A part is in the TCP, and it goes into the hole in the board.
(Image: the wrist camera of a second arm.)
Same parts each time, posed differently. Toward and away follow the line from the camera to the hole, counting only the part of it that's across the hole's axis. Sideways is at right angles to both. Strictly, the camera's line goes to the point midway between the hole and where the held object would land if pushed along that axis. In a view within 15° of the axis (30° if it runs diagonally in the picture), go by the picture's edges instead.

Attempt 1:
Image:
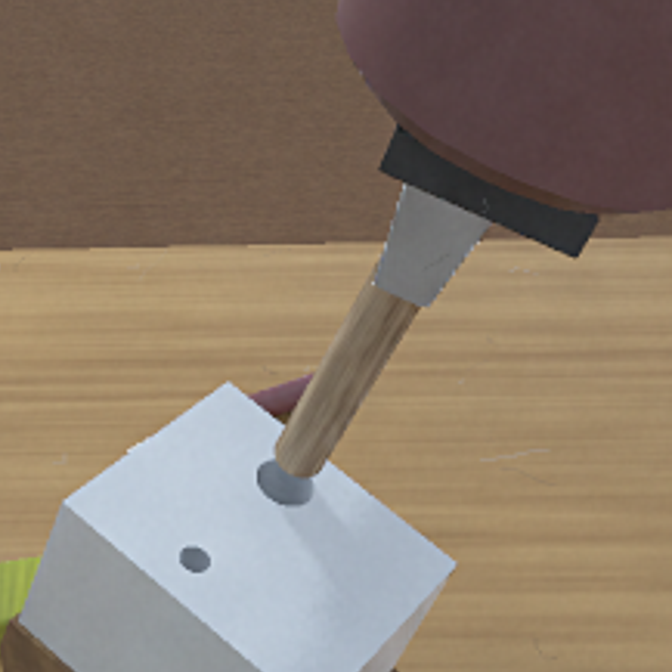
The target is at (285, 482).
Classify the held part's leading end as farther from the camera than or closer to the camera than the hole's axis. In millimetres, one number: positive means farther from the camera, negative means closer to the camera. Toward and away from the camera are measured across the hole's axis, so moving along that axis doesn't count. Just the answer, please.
-0.7
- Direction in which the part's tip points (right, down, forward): [-0.34, 0.63, 0.70]

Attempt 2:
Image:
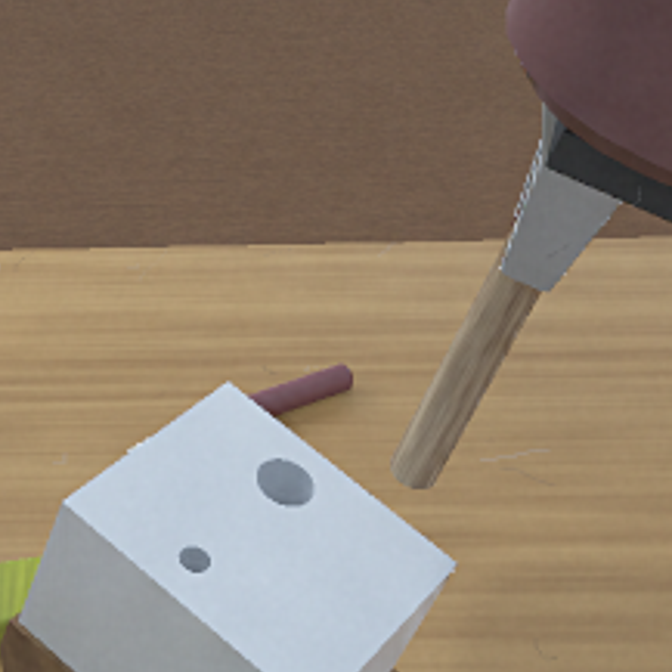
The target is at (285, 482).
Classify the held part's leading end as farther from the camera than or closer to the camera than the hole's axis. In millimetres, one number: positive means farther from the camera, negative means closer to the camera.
16.8
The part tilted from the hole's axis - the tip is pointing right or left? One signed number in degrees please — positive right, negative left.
1
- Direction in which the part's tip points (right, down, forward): [-0.34, 0.74, 0.58]

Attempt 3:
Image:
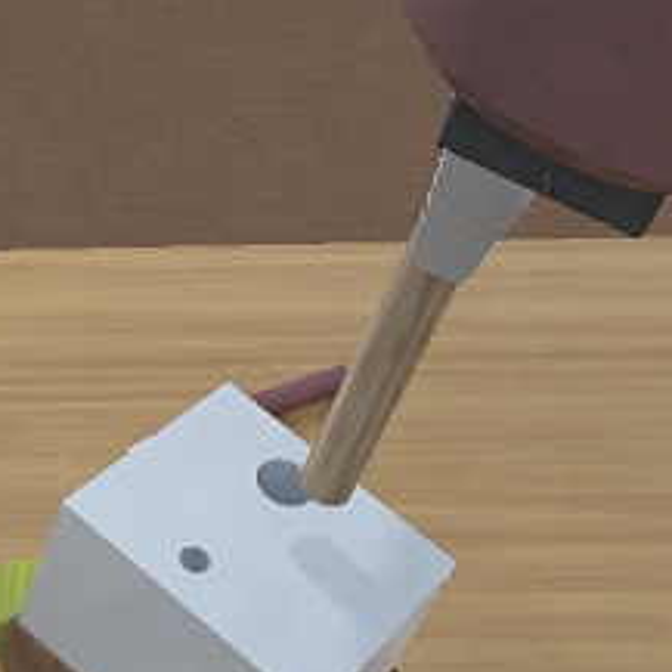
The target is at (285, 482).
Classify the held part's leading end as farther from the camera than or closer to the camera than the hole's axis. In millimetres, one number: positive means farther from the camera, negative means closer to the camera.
-10.9
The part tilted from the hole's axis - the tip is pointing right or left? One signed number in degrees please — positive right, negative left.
1
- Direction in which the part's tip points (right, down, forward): [-0.33, 0.75, 0.57]

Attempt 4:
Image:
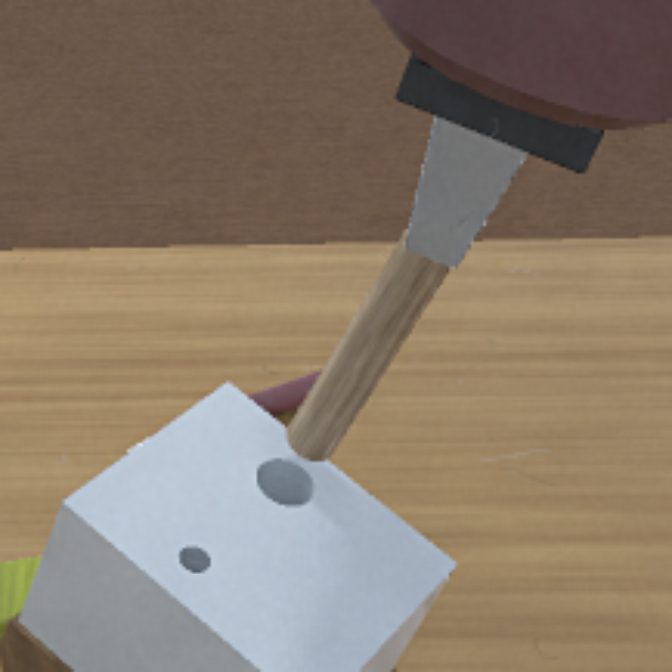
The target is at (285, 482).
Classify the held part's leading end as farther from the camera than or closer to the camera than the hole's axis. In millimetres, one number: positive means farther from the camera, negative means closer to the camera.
4.9
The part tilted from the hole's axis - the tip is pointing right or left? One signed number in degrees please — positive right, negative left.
-4
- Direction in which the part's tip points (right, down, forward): [-0.39, 0.69, 0.61]

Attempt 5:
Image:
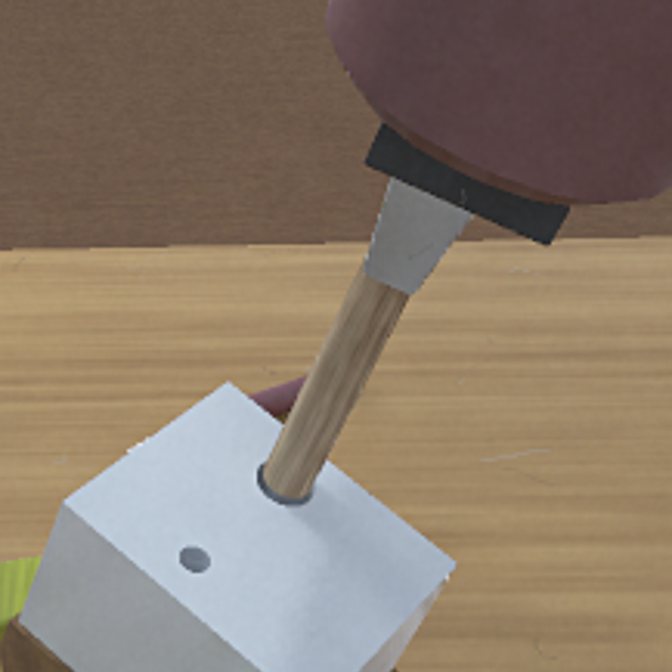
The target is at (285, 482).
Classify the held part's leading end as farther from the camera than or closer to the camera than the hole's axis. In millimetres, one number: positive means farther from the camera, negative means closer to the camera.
0.0
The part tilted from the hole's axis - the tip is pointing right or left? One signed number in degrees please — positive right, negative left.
0
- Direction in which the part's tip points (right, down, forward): [-0.35, 0.74, 0.58]

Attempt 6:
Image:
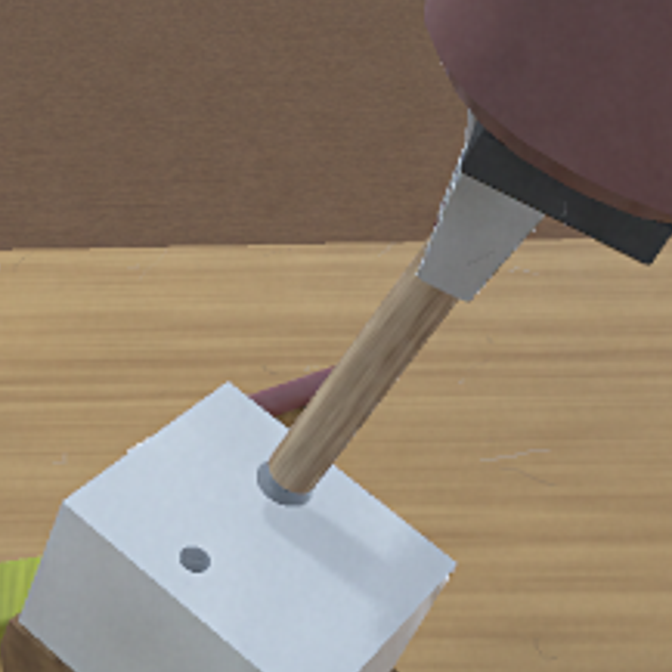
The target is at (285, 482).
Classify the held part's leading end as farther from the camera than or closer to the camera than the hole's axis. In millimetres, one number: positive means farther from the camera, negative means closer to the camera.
-6.0
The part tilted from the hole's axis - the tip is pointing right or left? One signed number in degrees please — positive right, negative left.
-8
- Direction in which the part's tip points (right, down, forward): [-0.47, 0.68, 0.57]

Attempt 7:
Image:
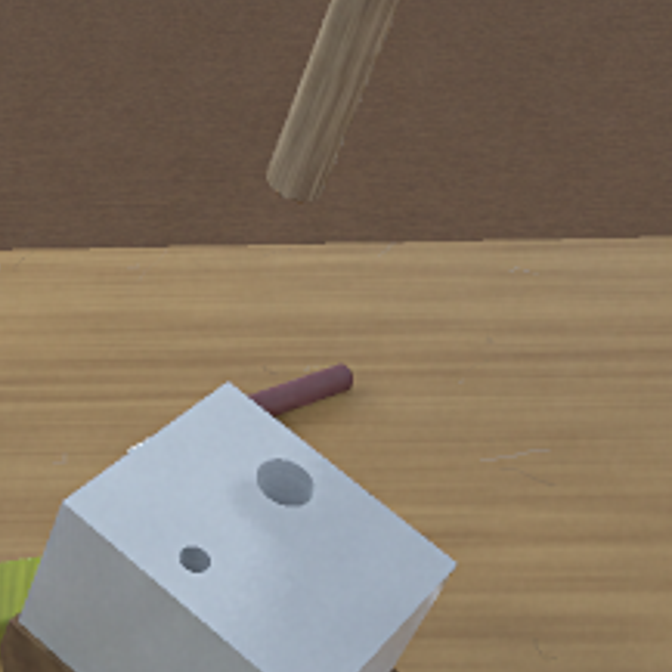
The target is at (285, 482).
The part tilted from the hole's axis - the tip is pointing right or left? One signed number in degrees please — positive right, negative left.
1
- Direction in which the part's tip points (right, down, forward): [-0.33, 0.75, 0.58]

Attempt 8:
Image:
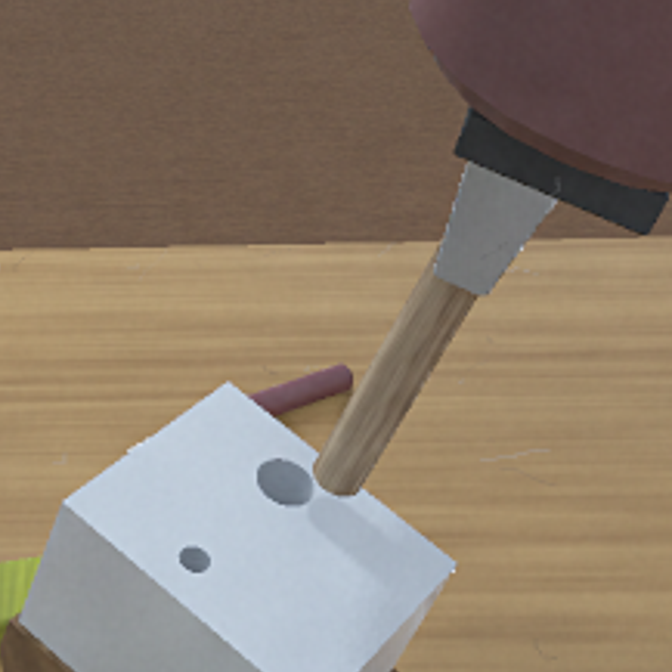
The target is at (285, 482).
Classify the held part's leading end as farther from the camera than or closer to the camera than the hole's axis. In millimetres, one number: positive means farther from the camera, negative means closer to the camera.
-1.4
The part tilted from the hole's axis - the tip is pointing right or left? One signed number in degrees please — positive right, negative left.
-2
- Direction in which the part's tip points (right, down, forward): [-0.38, 0.71, 0.59]
